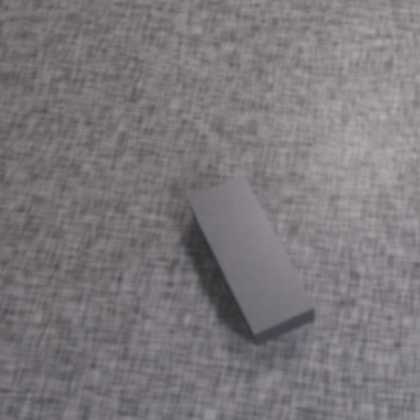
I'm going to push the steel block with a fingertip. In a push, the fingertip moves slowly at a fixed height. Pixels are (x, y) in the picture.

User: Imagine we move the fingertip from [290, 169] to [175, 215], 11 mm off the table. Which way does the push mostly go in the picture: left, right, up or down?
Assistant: left

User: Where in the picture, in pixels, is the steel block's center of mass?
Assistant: [250, 258]

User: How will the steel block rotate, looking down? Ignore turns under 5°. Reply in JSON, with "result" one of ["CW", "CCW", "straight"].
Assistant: {"result": "CCW"}
